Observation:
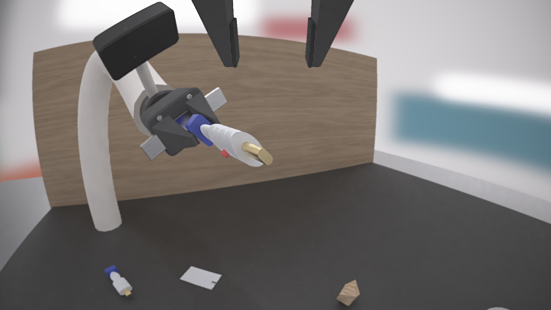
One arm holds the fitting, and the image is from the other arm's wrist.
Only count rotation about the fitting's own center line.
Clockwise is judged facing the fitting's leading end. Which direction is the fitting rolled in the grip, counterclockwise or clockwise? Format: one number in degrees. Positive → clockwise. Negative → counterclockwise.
-16

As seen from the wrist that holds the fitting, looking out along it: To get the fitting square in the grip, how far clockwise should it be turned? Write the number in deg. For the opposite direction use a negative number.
-16

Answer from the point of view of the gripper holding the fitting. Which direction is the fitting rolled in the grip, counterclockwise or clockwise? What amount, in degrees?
clockwise, 16°

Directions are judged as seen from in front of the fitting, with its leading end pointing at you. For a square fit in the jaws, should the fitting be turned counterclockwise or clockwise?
clockwise
